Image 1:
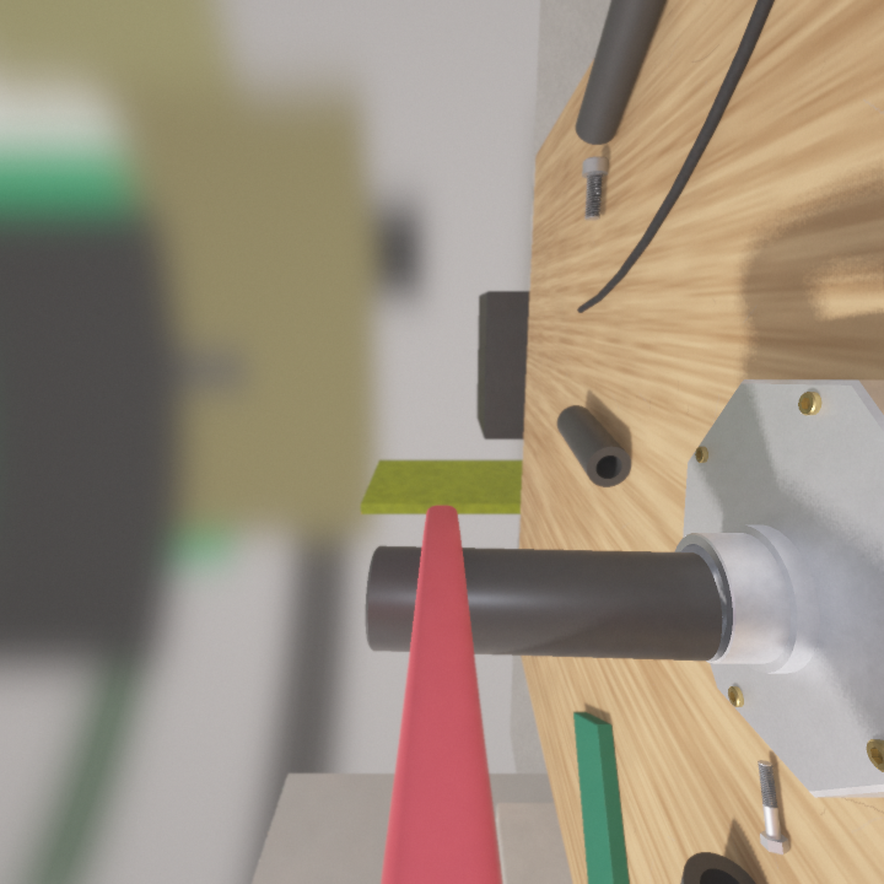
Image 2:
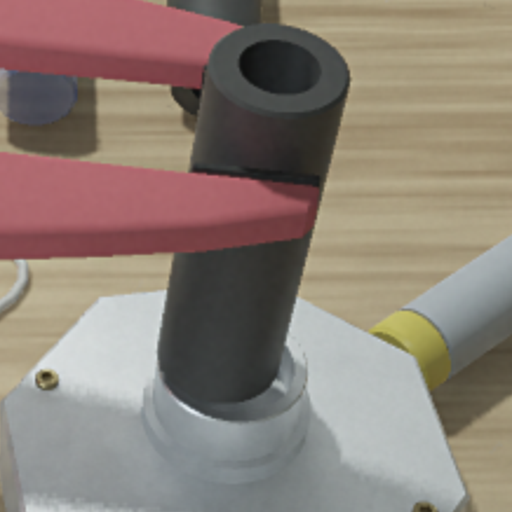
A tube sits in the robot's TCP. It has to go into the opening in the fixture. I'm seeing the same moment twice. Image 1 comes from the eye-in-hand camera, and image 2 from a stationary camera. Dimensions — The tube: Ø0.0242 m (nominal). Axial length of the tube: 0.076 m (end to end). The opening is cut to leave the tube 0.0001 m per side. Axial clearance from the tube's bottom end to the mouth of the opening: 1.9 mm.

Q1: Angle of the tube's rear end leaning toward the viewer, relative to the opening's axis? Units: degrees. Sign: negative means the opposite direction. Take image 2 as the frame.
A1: -1

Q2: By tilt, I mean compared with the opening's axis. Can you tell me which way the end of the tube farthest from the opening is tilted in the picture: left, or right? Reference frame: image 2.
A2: Right

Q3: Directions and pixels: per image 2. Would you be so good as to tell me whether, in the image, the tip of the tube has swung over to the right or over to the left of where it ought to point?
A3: It has swung 3° over to the left.

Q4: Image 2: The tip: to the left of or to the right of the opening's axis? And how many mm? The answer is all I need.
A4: Left, 3.0 mm
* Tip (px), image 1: (695, 605)
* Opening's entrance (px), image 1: (697, 595)
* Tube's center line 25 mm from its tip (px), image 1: (588, 602)
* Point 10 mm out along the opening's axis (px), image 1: (656, 595)
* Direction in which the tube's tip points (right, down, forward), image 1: [1.00, 0.01, -0.05]
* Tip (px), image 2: (218, 355)
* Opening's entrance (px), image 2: (232, 364)
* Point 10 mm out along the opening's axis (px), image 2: (237, 331)
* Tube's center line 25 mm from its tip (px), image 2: (236, 269)
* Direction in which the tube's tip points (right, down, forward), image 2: [-0.04, 0.69, 0.72]
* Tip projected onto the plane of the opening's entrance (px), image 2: (217, 361)
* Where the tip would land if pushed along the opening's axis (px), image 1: (703, 605)

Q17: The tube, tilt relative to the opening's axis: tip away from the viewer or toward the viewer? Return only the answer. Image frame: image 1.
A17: Toward

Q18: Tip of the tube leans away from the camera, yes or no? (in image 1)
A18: No

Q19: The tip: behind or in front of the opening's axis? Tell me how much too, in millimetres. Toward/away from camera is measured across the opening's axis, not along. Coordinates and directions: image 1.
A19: In front, 2.2 mm

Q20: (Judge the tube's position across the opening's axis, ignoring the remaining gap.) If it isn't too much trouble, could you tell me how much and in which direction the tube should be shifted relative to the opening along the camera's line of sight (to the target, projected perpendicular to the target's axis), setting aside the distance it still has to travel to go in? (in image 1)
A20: 2.2 mm away from the camera
